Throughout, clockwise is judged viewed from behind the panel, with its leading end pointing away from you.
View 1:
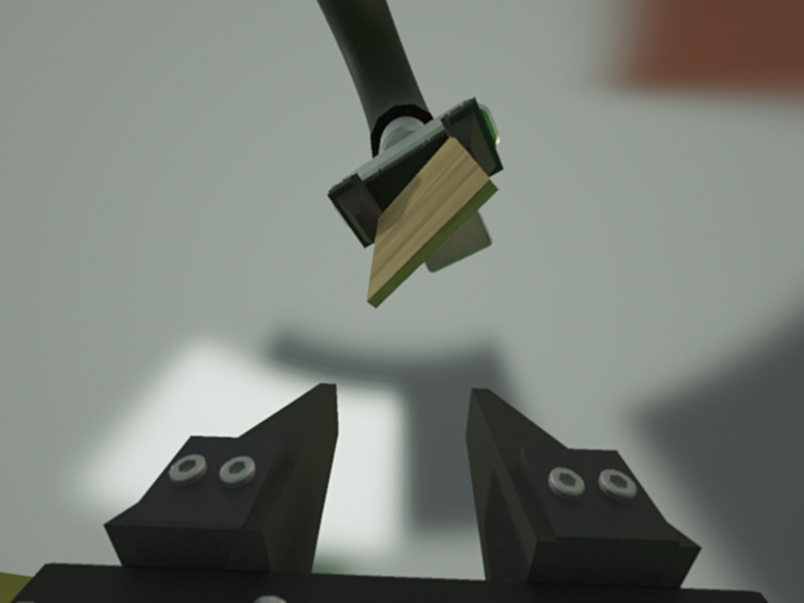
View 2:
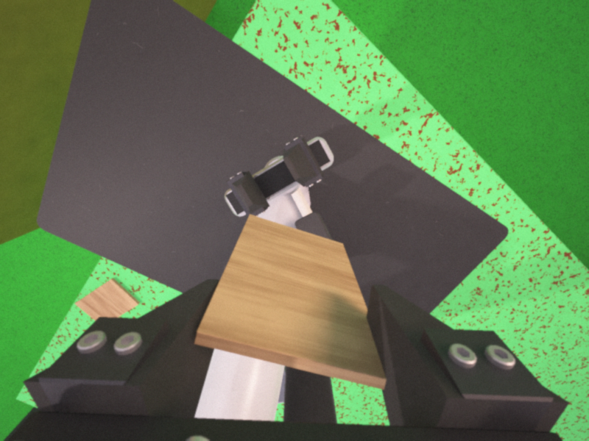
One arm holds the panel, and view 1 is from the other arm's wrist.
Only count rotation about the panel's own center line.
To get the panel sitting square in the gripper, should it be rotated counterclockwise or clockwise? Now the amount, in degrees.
counterclockwise, 18°
